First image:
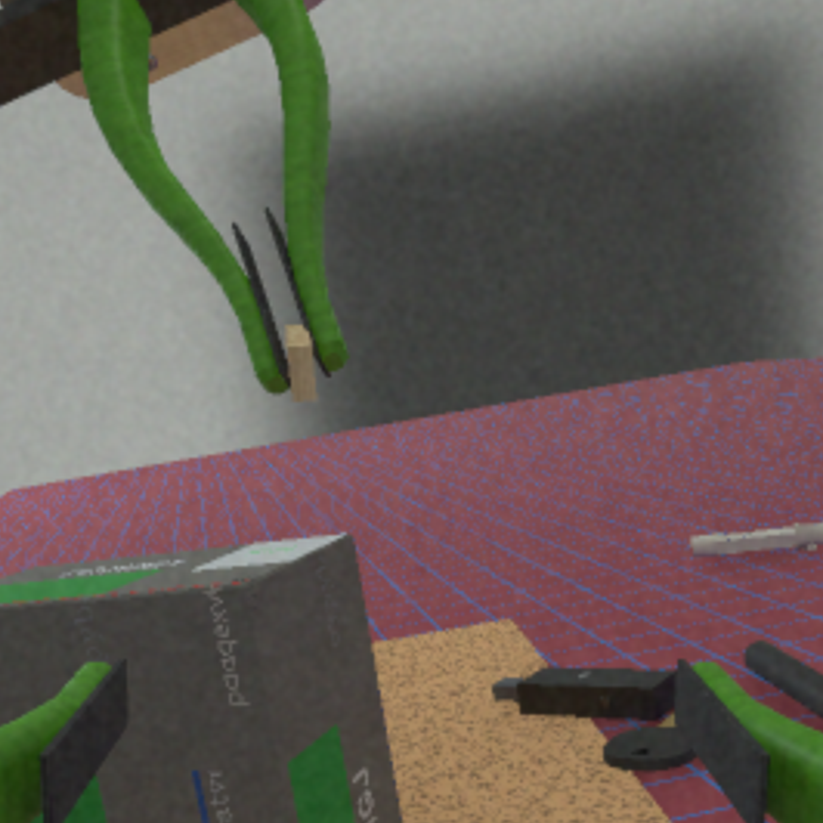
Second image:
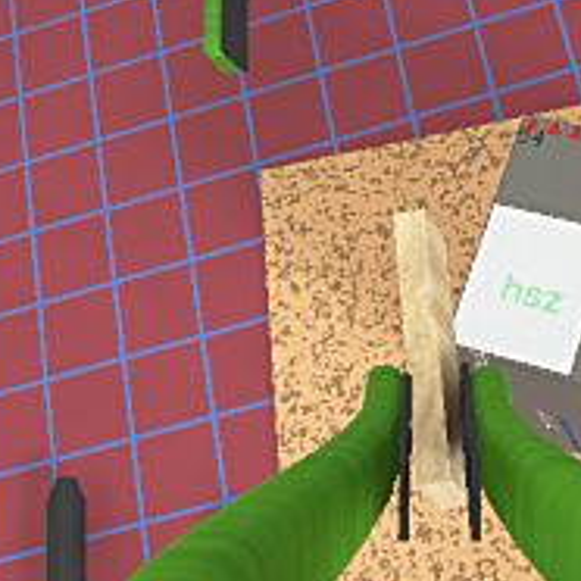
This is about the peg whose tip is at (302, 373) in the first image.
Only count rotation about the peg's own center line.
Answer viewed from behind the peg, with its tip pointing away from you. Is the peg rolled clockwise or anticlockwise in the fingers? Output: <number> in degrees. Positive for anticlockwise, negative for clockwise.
18

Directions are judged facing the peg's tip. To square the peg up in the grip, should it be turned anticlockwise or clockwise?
Anticlockwise

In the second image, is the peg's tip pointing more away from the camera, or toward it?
Away
